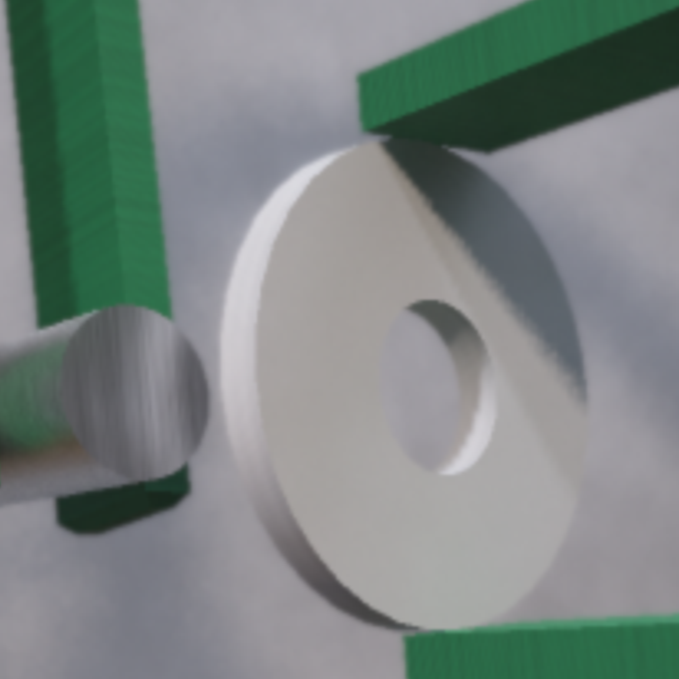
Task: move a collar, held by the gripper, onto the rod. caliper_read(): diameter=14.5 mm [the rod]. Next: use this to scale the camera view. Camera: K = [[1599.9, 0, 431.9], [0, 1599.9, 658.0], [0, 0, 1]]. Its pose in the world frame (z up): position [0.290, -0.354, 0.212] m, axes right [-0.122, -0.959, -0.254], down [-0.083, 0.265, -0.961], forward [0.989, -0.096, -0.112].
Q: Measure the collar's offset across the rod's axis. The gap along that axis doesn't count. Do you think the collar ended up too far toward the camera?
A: No

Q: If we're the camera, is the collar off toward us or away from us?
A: away from us

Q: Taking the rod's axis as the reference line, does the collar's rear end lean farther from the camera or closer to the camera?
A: farther

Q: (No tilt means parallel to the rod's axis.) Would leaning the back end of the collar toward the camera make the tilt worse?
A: No

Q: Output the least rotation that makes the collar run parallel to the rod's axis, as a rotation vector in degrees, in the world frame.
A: [-1, 1, -4]

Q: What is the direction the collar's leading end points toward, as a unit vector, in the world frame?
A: [0.76, 0.64, 0.10]

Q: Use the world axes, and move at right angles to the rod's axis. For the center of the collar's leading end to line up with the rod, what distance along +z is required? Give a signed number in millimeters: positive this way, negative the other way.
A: 4.6

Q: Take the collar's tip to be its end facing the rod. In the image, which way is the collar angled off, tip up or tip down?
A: Tip up
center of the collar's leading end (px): [403, 393]
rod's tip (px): [137, 392]
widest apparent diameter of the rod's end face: 178 px
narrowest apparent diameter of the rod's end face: 145 px
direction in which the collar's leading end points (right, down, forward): [-0.73, 0.01, 0.68]
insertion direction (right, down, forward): [-0.68, 0.02, 0.73]
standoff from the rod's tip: 1.7 mm
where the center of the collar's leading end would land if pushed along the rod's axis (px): [391, 396]
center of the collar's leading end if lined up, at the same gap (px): [149, 389]
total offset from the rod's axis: 28.3 mm
